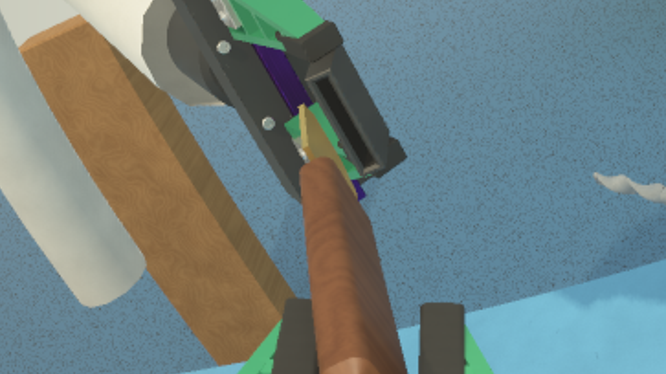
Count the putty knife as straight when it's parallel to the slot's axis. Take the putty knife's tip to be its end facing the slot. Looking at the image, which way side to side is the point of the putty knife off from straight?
Left
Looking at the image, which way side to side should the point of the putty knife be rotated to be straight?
Right
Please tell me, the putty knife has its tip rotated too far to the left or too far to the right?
Too far to the left.
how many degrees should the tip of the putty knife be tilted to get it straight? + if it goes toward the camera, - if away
+6°
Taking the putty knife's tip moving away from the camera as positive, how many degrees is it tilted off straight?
6°
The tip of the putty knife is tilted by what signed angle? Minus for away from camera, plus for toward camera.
-6°
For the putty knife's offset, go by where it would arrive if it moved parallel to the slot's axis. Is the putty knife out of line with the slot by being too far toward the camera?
Yes
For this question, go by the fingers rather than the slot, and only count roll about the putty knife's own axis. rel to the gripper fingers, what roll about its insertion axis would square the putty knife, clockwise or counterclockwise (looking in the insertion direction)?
clockwise
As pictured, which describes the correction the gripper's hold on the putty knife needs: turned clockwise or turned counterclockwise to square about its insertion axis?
It needs to be turned clockwise.
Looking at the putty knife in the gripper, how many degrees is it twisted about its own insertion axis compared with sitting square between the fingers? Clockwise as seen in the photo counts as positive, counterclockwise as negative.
-27°
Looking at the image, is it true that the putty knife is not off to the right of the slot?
Yes
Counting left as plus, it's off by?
4.6 mm
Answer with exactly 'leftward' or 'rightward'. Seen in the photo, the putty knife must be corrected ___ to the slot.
rightward
